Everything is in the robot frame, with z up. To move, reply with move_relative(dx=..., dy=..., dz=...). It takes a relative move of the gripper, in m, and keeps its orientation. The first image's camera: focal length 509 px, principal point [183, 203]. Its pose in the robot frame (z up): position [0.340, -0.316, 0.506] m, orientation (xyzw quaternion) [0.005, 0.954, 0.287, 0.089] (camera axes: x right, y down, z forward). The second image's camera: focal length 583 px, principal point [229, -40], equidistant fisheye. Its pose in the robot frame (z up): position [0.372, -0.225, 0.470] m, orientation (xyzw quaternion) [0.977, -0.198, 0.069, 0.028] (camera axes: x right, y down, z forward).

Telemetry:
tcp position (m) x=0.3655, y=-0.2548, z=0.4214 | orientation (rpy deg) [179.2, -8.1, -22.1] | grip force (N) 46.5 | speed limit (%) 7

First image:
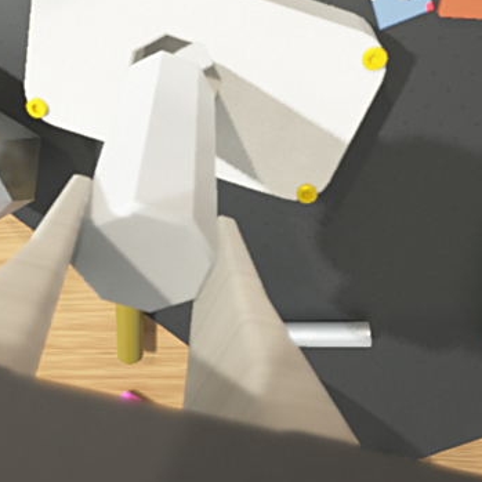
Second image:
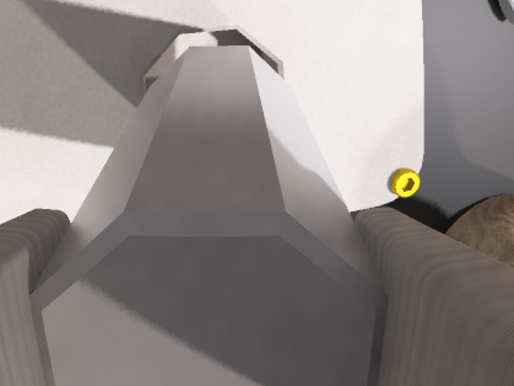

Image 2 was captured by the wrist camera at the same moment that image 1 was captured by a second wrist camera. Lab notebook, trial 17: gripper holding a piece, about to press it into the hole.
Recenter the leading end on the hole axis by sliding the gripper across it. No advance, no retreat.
move_relative(dx=0.0000, dy=-0.0001, dz=0.0000)

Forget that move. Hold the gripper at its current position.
move_relative(dx=0.0000, dy=0.0000, dz=0.0000)

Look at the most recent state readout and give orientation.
[179.2, -8.1, -22.1]
